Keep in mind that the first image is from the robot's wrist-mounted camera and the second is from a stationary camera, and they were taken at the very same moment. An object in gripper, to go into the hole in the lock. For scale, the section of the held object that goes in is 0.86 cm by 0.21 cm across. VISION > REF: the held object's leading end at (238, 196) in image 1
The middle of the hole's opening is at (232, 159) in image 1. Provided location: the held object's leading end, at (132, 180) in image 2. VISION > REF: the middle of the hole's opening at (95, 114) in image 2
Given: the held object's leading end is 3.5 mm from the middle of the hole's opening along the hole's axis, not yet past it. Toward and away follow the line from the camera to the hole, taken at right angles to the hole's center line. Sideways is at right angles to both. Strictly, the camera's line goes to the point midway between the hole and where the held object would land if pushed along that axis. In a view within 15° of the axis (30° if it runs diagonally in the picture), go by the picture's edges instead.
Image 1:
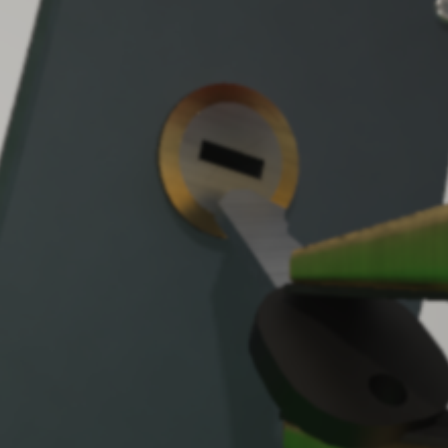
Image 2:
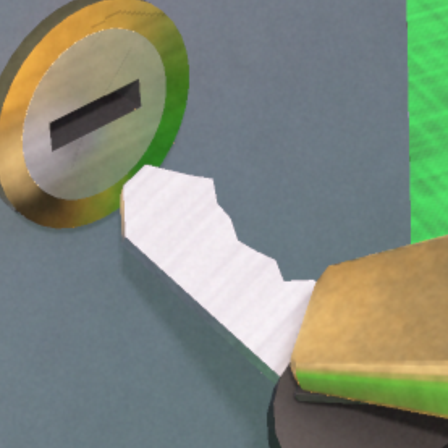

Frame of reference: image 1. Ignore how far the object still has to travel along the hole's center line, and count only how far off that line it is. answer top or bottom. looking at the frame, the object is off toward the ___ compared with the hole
bottom

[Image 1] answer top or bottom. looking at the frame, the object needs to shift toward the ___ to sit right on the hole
top

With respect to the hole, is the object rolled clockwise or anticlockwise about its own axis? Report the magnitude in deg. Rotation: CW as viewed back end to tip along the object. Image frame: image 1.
anticlockwise, 16.6 degrees

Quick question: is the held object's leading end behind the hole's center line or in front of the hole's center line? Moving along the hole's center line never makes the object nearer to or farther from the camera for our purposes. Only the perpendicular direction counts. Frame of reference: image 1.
in front

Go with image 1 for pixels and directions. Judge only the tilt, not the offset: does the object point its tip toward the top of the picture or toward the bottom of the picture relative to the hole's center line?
up

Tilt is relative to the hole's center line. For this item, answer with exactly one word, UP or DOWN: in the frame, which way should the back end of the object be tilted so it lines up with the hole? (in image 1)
UP
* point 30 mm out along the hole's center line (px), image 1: (360, 127)
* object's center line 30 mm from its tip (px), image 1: (359, 368)
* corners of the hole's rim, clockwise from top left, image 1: (202, 138), (265, 160), (260, 180), (197, 159)
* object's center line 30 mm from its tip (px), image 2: (413, 433)
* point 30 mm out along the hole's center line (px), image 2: (358, 266)
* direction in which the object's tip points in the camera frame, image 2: [-0.74, -0.66, 0.12]
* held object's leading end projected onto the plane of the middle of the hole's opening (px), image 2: (104, 163)
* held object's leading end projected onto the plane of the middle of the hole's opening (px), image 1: (226, 198)

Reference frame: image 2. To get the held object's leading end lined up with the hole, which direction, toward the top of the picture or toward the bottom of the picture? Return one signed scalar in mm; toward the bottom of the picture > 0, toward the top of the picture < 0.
-3.0

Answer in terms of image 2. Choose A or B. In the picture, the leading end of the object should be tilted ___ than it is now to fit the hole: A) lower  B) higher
A

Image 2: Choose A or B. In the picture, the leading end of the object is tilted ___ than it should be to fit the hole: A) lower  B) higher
B
